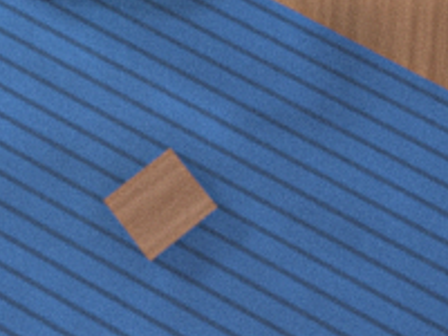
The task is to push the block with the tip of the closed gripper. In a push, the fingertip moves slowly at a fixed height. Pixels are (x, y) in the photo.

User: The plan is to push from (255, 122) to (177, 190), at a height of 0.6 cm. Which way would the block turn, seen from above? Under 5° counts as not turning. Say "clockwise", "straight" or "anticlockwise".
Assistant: straight
